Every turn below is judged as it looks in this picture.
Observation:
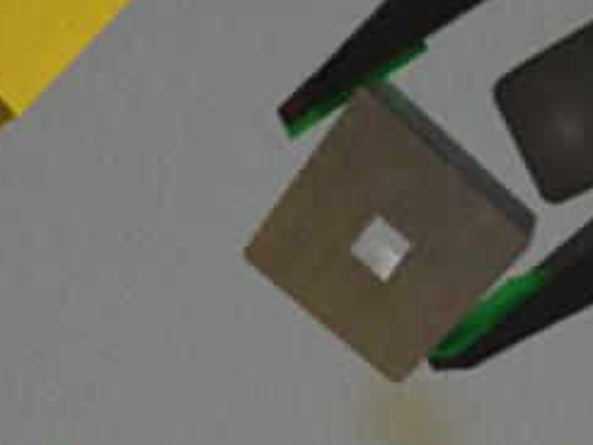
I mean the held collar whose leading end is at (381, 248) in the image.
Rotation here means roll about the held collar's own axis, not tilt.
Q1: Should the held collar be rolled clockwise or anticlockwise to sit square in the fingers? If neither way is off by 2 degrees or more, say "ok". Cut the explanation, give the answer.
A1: Clockwise
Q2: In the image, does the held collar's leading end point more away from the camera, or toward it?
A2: Toward
